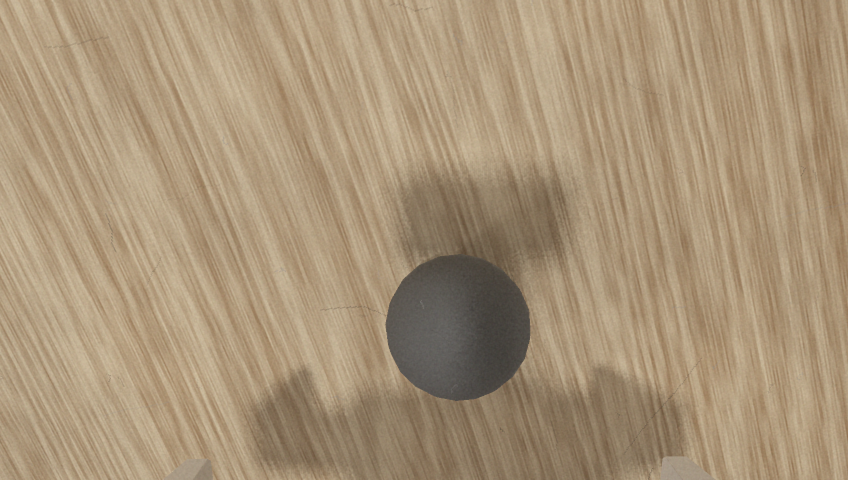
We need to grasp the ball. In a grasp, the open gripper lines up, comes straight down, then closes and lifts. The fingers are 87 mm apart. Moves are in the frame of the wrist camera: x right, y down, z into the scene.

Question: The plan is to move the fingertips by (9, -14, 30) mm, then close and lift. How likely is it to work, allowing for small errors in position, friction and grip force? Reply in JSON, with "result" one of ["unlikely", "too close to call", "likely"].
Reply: {"result": "unlikely"}

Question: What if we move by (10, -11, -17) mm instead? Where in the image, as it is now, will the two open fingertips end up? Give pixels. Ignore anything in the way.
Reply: (236, 454) and (768, 452)

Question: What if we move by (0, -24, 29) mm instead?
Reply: (255, 330) and (612, 327)

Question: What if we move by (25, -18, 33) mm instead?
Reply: (357, 352) and (704, 349)

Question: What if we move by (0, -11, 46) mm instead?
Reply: (274, 366) and (591, 363)

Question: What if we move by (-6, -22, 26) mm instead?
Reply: (229, 339) and (593, 336)

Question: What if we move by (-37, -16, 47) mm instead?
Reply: (142, 349) and (457, 347)

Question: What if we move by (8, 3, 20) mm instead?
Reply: (279, 453) and (659, 451)
